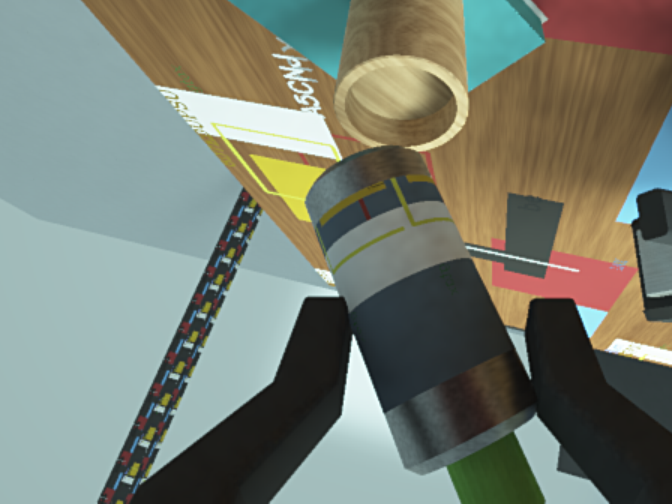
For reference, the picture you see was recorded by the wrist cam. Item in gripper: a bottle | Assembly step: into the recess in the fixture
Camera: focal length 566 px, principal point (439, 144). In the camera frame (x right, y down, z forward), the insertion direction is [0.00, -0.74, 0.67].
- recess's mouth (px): (401, 109)
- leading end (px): (361, 174)
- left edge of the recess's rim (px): (344, 104)
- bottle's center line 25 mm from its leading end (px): (408, 283)
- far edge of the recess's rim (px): (396, 146)
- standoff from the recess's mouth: 24.8 mm
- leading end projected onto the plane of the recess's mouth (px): (371, 94)
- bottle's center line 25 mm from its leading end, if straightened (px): (349, 281)

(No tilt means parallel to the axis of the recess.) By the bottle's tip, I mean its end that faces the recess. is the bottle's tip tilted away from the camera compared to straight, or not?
no

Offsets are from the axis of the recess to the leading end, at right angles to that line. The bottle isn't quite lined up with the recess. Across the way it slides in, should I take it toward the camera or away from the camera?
away

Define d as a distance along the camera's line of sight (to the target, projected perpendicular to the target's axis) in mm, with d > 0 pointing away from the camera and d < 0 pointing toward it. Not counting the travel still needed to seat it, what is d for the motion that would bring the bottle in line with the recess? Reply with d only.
4.0
